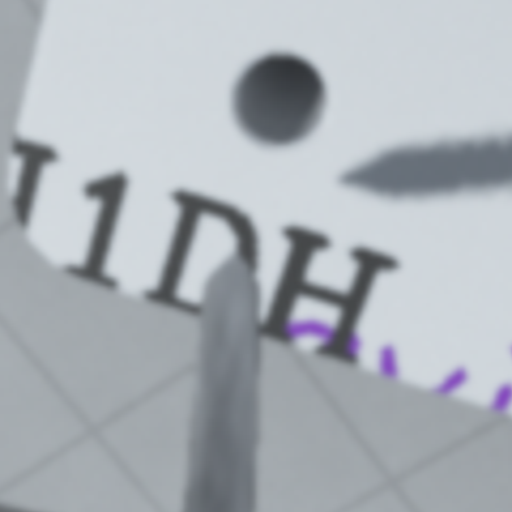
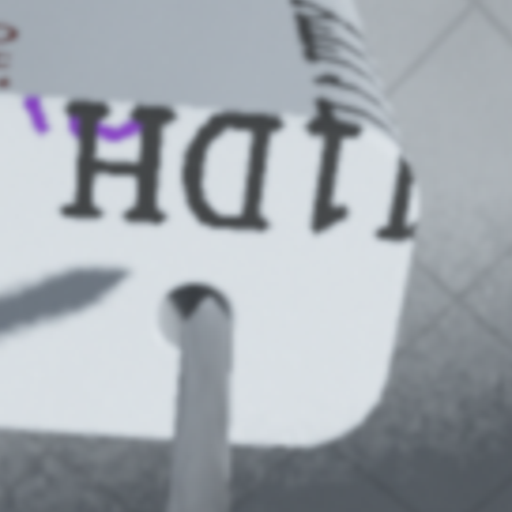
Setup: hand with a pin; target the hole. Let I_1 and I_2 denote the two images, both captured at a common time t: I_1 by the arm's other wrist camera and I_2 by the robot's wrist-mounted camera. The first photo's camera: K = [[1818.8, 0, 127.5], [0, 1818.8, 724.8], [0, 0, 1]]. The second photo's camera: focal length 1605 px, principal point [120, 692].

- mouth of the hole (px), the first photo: [281, 101]
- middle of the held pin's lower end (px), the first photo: [234, 255]
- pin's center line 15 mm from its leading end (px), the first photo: [227, 360]
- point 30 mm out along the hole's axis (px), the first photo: [247, 281]
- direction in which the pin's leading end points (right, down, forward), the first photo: [0.07, -0.62, 0.78]
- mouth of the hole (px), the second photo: [193, 319]
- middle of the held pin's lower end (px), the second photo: [209, 300]
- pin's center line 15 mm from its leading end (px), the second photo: [203, 395]
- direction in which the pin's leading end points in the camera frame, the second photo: [0.07, -0.62, 0.78]
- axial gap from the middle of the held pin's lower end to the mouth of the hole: 11 mm
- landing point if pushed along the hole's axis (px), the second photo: [205, 241]
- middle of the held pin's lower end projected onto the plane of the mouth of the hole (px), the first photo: [247, 193]
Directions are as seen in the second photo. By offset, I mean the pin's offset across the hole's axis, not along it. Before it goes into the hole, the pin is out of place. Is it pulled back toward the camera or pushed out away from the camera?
Pulled back
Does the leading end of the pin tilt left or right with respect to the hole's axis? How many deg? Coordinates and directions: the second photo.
4° right
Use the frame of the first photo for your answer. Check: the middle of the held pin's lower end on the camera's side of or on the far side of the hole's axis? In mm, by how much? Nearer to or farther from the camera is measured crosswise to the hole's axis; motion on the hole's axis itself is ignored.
7 mm to the far side
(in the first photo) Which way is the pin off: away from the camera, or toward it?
away
